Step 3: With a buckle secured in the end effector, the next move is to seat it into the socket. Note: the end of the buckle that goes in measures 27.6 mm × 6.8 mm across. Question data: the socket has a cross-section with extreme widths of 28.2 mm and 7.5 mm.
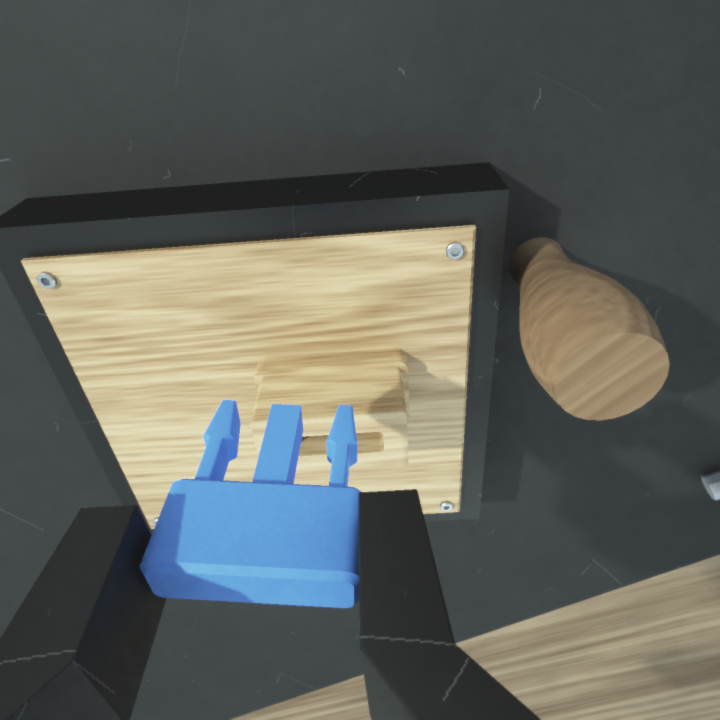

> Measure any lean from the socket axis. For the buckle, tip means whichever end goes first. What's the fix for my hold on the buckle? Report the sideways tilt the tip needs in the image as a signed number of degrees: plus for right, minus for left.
-3.1°

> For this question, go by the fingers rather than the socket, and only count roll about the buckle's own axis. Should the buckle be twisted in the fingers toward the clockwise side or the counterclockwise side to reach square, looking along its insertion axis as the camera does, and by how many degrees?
the counterclockwise side, 4.5 degrees

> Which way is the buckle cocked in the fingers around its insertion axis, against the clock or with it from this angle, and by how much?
With the clock, 4.5°

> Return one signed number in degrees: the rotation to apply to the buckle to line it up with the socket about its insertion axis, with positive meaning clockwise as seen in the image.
-4.7

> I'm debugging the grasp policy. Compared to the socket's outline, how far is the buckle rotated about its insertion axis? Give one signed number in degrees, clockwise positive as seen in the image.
4.7°

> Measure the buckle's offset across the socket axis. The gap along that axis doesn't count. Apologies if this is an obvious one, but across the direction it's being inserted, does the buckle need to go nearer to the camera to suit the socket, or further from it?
further

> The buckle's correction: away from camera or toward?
Away from the camera.

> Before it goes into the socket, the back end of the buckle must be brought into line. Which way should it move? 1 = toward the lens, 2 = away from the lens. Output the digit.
1

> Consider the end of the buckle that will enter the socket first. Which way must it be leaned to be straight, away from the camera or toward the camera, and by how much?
Away from the camera, 5.1°

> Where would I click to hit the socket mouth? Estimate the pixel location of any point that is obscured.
[331, 444]

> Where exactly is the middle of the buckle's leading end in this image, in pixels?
[288, 415]

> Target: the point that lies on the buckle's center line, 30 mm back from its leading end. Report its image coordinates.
[256, 561]

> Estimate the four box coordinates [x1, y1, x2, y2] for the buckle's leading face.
[221, 399, 352, 430]

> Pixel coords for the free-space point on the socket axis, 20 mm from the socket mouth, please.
[328, 504]

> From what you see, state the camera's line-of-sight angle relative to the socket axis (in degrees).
44.9 deg

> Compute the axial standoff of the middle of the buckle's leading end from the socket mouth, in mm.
26.8 mm

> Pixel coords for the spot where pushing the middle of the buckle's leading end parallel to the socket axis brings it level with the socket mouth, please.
[299, 338]

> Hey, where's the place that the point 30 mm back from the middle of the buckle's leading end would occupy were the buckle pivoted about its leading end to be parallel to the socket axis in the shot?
[267, 552]

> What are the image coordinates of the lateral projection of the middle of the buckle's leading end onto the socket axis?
[327, 527]

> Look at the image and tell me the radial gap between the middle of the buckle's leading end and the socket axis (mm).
35.2 mm
